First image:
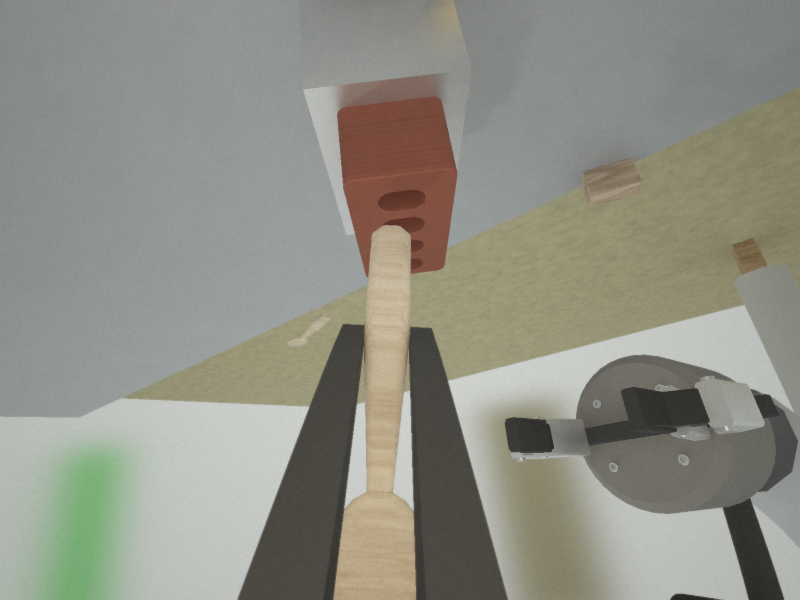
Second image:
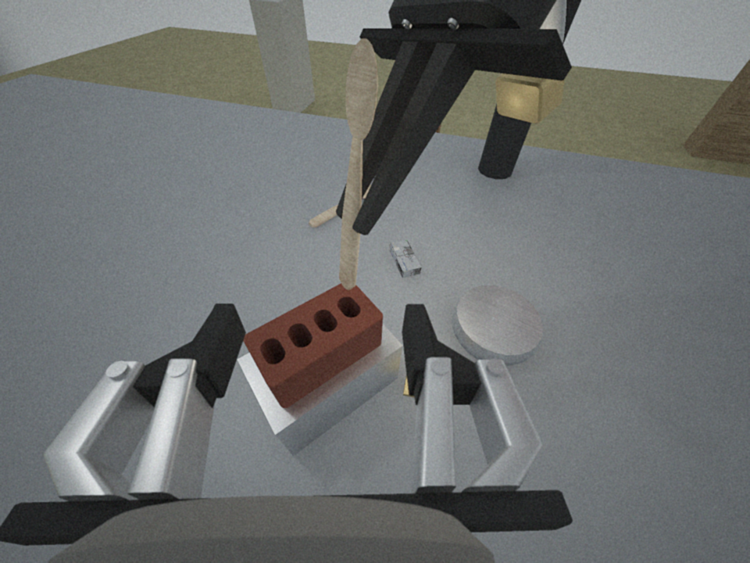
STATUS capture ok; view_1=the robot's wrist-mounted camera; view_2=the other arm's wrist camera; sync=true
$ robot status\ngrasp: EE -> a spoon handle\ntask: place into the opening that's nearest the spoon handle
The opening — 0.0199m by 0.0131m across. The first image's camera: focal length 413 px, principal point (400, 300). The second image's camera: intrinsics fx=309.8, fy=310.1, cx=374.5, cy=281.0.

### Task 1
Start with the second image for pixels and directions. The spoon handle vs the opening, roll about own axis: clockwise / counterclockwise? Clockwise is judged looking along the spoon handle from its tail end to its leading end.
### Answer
clockwise

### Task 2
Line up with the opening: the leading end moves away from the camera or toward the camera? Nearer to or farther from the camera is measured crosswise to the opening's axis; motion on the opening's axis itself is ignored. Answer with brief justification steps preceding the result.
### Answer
The second image: leading end at (347, 285), opening at (348, 306)
The first image: leading end at (391, 230), opening at (401, 200)
Let g be the gap along the axis, d the offset away from the second image's camera, and s the offset to the right in the second image
s ≈ 0.0 mm
In the second image it looks 14.5 mm out along the axis: 0.59 g + 0.81 d = 14.5
In the first image it looks 10.4 mm out along the axis: 0.82 g - 0.32 d - 0.49 s = 10.4
Solving: g = 15.3 mm, d = 6.7 mm
=> toward

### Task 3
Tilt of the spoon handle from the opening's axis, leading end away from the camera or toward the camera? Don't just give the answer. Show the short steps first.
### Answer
If it were straight, the spoon handle would be seen about 40° from end-on
It's seen about 53° from end-on
Its tail end leans 53 - 40 = 13° away from the camera, so its leading end points toward the camera
=> toward
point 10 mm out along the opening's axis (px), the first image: (405, 221)
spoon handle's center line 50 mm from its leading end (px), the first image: (386, 342)
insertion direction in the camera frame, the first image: [-0.12, -0.92, 0.38]
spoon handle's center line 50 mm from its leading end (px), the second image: (351, 218)
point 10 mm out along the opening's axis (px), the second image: (348, 298)
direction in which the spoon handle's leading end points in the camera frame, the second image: [-0.11, 0.81, 0.58]
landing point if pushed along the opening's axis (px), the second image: (348, 299)
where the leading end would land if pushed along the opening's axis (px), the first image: (387, 197)
